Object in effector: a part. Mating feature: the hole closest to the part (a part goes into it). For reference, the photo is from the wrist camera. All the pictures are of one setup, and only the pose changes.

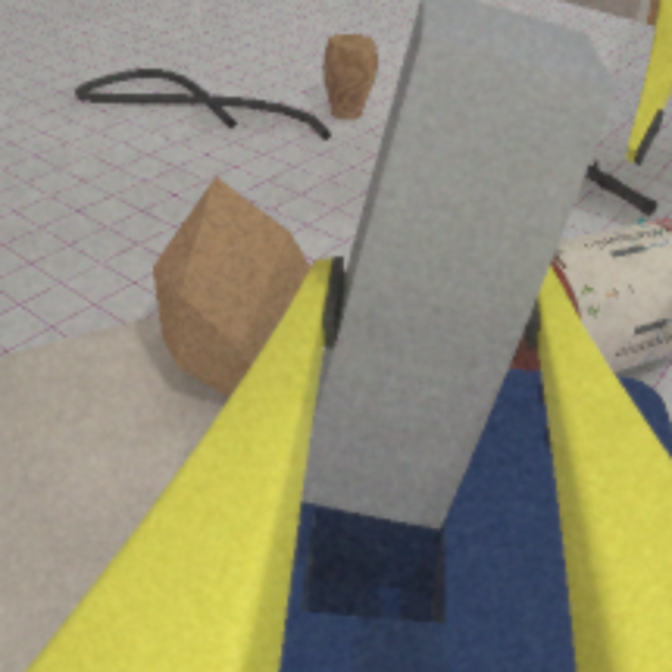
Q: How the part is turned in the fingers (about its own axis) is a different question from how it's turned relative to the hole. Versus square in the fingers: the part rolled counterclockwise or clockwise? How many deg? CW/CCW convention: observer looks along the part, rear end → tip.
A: 0°
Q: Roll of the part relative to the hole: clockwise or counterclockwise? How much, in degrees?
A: 0°
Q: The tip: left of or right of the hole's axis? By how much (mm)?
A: 3 mm left
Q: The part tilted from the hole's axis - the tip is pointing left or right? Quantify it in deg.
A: 9° left

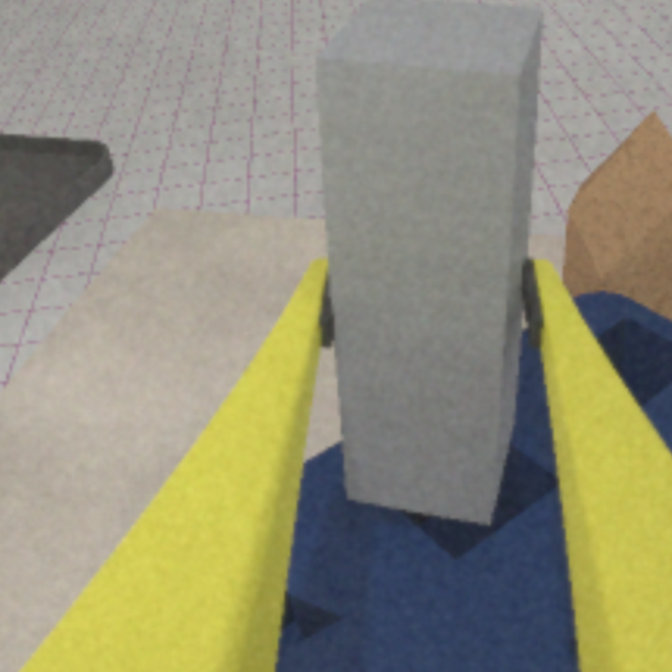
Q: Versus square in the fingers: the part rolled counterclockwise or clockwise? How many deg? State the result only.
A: 13° clockwise
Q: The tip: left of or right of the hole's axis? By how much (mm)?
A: 5 mm left
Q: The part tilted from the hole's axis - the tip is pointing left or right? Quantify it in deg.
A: 4° left

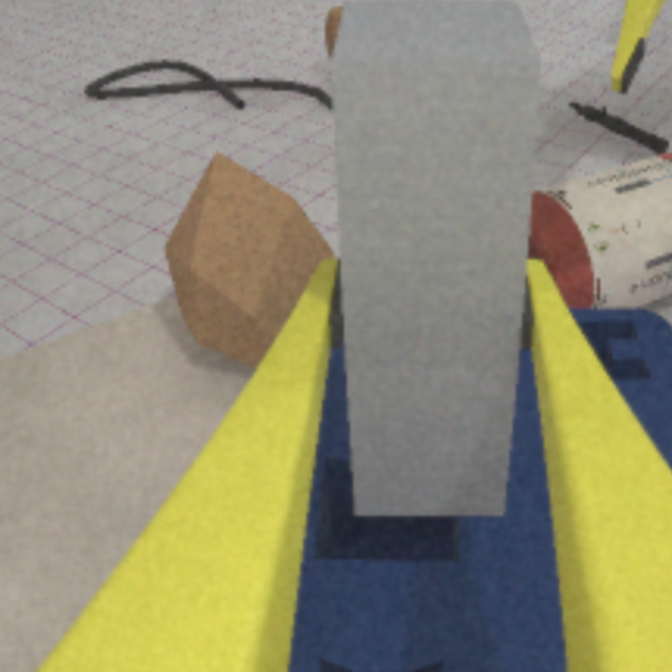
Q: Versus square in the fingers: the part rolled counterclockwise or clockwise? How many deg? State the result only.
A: 1° counterclockwise
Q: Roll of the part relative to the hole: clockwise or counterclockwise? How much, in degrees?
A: 1° counterclockwise
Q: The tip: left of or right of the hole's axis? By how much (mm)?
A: 8 mm right
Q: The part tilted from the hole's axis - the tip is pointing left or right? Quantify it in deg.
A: 0°

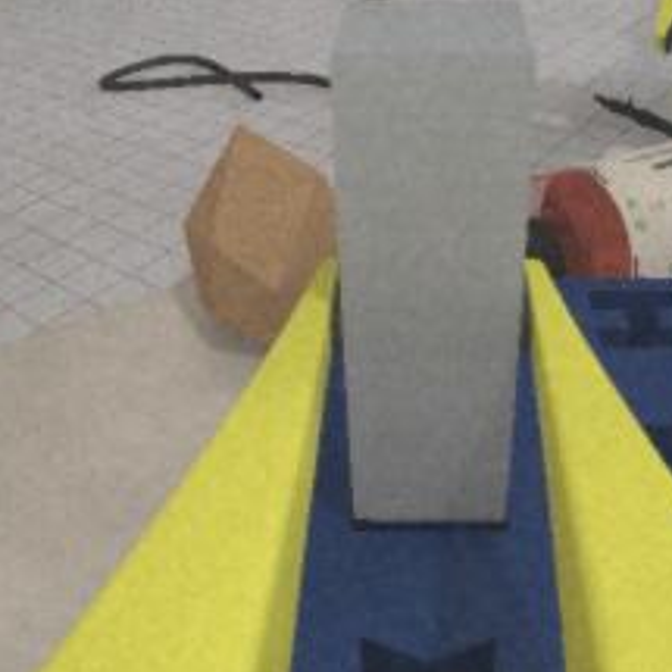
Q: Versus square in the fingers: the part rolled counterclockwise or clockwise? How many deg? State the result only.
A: 0°
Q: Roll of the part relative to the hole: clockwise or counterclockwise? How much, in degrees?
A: 0°
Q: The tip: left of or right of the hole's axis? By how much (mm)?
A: 0 mm
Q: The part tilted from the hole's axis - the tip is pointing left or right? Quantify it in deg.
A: 0°

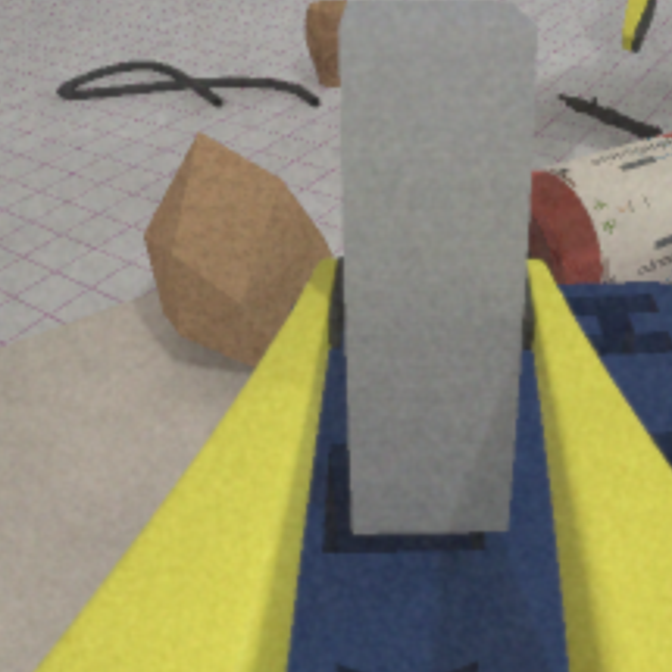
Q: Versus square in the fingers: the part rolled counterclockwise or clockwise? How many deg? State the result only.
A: 3° counterclockwise
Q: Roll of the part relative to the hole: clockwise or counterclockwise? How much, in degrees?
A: 0°
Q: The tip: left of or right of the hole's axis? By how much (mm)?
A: 4 mm right
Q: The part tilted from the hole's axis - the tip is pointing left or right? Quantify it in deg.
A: 1° left

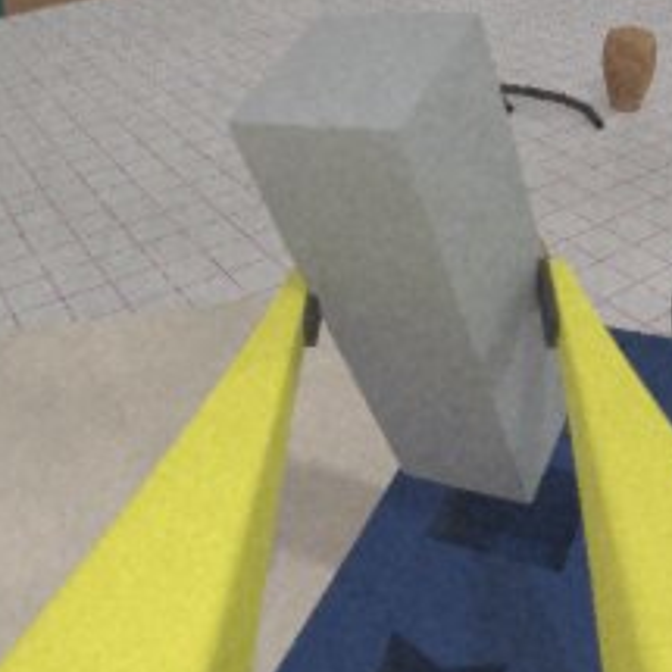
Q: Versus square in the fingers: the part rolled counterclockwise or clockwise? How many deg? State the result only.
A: 24° clockwise
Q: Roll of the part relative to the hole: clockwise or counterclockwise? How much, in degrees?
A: 6° clockwise
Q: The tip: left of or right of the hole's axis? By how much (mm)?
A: 5 mm left
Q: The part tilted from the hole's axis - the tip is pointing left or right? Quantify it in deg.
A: 14° right
